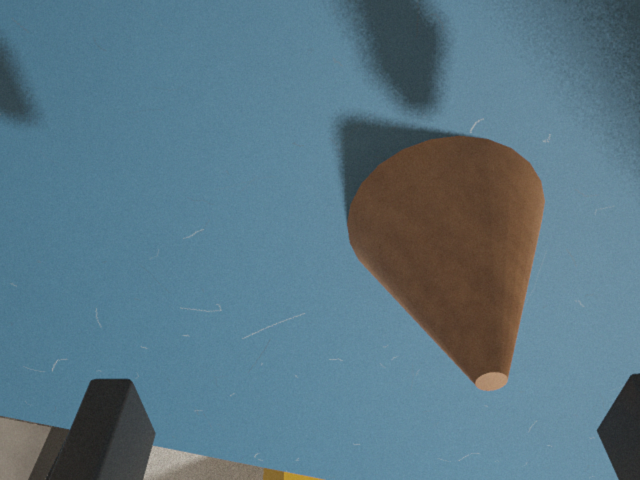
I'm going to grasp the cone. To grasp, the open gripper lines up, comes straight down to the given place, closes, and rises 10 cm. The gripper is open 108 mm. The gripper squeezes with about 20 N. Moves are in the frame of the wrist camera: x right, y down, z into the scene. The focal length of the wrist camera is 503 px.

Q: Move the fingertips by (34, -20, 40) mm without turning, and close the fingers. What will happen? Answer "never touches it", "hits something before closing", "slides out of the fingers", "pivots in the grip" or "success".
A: success

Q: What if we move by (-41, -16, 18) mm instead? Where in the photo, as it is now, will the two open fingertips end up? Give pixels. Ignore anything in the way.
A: (15, 326) and (416, 321)
